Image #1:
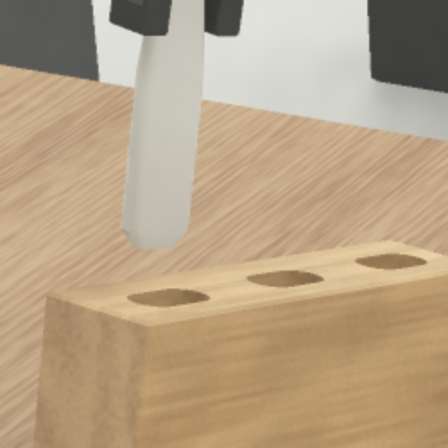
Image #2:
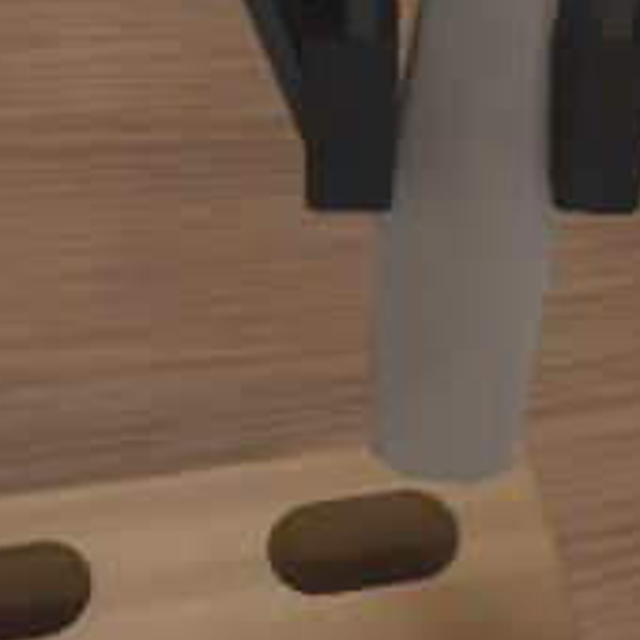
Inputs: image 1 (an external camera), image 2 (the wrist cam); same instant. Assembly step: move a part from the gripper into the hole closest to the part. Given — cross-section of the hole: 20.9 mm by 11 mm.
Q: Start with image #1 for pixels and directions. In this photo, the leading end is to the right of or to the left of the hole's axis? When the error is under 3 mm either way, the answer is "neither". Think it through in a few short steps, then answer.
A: Leading end at [152, 247], hole at [168, 297]
Gap along the axis ≈ 11.8 mm
Pushed straight in, it lands at [147, 302]
Its miss has a component of 21.2 px left
Scale that way ≈ 4.86 px/mm
Offset = 21.2 / 4.86 = 4.4 mm
So: left
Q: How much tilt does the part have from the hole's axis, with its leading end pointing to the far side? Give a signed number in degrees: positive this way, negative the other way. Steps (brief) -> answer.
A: Leading end at [152, 247]
30 mm back along its center line: [167, 105]
If it were straight, that would be at [166, 106]
The difference has a component of 0.3 px to the far side
At about 0.86 px/mm, that's 0.3 / 0.86 = 0.3 mm
Its back end leans asin(0.3 / 30) = 1° that way, so its leading end points to the near side
So: -1
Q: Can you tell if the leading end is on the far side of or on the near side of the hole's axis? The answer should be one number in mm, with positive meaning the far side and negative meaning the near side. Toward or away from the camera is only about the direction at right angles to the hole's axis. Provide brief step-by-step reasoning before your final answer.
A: Image #1: leading end at [152, 247], hole at [168, 297]
Image #2: leading end at [438, 467], hole at [364, 541]
Let g be the gap along the axis, d the offset away from image #1's camera, and s the offset to the right in image #1
s ≈ -4.4 mm
In image #1 it looks 10.1 mm out along the axis: 0.97 g + 0.23 d = 10.1
In image #2 it looks 7.6 mm out along the axis: 0.48 g - 0.69 d + 0.54 s = 7.6
Solving: g = 11.9 mm, d = -6.2 mm
So: -6.2
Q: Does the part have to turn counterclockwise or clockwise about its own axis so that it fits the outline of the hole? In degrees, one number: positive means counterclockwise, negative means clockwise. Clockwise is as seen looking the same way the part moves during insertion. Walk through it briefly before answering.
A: Across its leading end, its midline runs from [133, 247] to [171, 247]
Matched to the hole, that would run from [138, 249] to [166, 245]
So it's rolled about 18° clockwise
So: 18
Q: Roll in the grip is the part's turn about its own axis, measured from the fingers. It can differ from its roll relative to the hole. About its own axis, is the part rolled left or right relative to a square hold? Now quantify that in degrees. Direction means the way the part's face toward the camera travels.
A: left, 8 degrees
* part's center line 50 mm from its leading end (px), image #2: [472, 126]
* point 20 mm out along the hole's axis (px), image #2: [369, 438]
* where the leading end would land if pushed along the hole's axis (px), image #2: [432, 526]
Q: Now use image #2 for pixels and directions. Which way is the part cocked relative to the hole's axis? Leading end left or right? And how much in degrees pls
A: right, 1 degree
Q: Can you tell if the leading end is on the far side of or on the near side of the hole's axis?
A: far side
